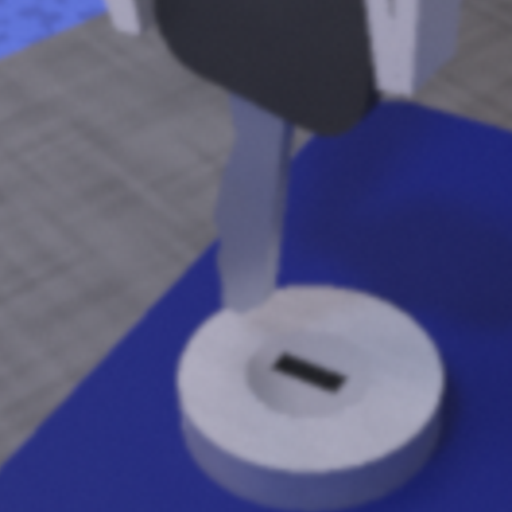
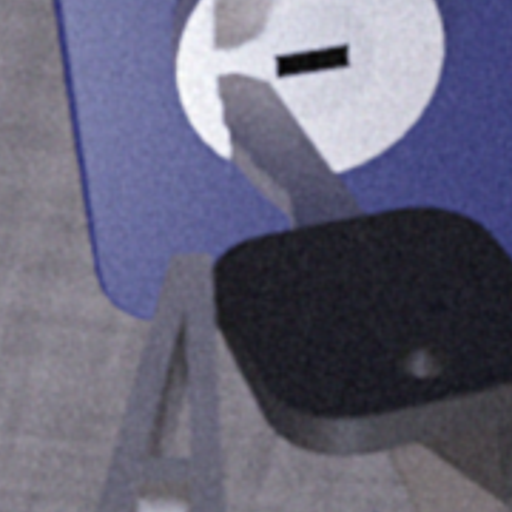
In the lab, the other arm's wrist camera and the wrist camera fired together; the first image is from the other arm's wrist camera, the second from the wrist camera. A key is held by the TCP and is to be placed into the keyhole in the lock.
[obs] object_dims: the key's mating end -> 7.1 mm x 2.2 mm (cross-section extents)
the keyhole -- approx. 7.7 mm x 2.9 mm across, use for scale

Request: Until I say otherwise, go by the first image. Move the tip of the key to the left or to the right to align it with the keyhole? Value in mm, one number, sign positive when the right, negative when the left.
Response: +7

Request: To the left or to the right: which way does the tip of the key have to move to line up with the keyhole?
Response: Right

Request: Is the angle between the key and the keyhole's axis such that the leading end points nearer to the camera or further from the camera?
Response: Further

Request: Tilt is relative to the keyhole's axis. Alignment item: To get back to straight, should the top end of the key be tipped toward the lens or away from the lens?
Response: The top end should be tipped 5° away from the lens.

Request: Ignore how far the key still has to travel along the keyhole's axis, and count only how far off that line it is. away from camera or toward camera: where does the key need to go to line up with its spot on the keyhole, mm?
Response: toward camera, 6 mm

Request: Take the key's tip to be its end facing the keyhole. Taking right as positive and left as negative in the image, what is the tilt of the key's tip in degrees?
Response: -7°

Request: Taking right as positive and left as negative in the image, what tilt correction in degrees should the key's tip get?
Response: 7°

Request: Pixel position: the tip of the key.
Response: (237, 304)

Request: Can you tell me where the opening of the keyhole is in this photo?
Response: (309, 373)

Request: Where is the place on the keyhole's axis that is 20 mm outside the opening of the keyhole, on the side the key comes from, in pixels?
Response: (304, 220)

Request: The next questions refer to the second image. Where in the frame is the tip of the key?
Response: (225, 82)

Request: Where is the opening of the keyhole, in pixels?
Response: (312, 61)

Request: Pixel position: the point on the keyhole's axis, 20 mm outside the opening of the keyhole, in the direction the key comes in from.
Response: (359, 166)

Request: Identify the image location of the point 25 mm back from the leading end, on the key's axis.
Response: (316, 218)

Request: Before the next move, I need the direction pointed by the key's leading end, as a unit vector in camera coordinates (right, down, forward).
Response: [-0.30, -0.37, 0.88]

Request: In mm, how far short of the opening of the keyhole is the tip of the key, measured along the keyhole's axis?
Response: 4 mm

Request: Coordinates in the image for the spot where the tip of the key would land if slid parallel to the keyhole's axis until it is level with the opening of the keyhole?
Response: (218, 62)

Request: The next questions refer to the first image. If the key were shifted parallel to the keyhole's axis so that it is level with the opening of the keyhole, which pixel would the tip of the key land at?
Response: (239, 333)
